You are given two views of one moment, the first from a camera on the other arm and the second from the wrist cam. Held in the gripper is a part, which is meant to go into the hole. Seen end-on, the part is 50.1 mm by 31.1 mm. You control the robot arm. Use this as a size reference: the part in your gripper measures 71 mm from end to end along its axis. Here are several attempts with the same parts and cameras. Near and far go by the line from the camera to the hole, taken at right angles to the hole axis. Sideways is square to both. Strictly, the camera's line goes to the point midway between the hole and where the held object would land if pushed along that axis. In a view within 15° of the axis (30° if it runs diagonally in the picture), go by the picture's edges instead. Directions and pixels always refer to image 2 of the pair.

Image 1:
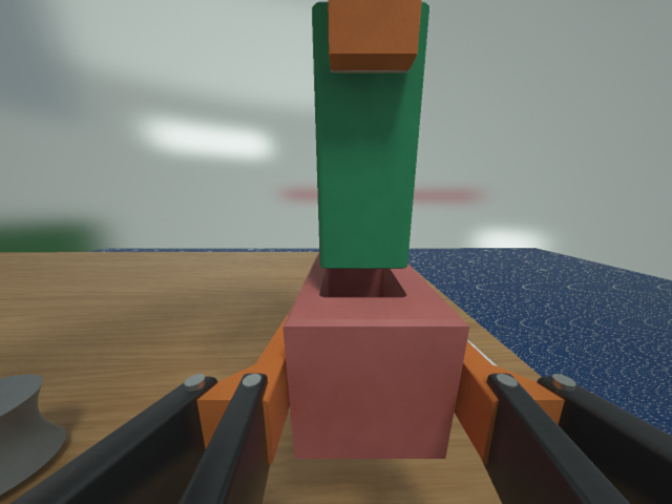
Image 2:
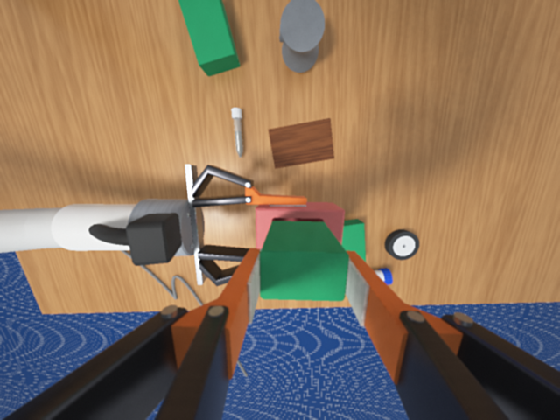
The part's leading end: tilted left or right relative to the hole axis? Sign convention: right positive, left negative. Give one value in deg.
0

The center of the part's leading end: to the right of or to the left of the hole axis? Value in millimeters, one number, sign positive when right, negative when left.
0

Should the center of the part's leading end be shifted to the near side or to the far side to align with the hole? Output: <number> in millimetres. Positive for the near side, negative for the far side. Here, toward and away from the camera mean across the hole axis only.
0

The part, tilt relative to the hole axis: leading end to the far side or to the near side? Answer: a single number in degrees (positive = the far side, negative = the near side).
0

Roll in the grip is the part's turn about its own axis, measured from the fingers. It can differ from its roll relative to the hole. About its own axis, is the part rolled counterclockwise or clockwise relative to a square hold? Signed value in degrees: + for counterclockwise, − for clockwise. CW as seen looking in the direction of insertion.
0
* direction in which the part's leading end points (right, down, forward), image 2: [0.01, -0.24, 0.97]

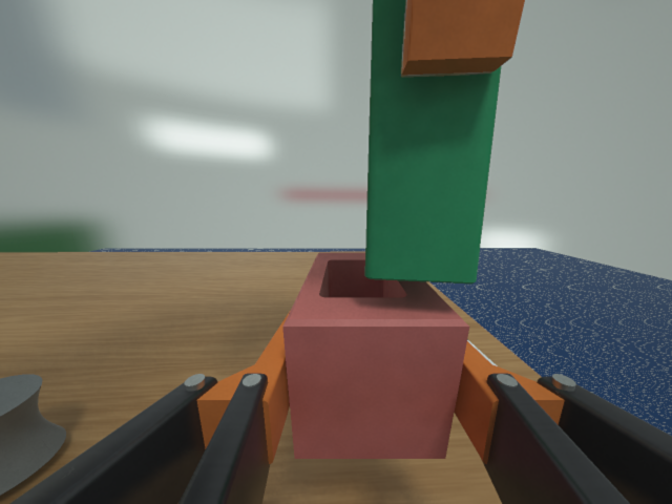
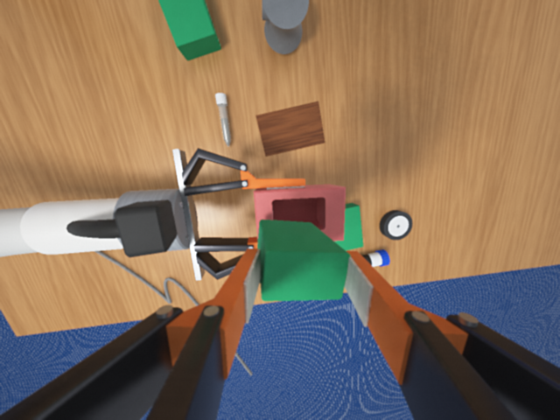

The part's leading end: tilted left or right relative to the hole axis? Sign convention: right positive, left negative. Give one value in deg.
-6

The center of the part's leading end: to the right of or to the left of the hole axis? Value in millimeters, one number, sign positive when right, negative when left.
-20

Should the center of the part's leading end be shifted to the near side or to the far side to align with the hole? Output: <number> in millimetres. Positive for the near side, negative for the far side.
13

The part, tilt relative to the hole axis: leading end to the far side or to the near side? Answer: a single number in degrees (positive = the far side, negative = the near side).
-3

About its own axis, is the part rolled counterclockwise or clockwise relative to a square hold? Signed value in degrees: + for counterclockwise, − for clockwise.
-5
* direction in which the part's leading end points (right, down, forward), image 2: [-0.19, -0.25, 0.95]

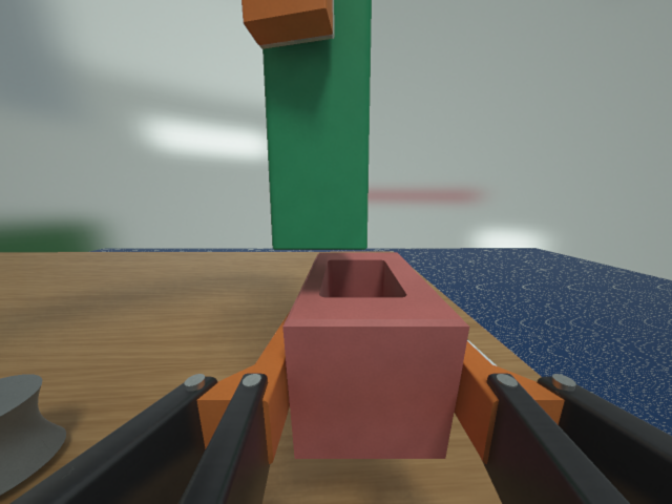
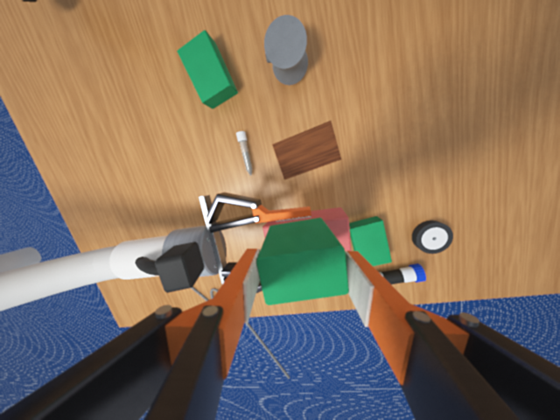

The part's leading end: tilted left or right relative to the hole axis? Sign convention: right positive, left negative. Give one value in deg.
-7

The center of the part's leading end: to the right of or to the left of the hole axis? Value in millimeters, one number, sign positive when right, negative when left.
-9

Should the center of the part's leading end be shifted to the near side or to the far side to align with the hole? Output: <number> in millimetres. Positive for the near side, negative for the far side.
-13

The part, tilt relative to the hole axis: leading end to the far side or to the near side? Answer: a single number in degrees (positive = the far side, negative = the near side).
2

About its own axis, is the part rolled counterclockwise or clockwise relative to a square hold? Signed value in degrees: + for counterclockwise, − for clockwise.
11
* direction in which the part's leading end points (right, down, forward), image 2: [0.01, -0.24, 0.97]
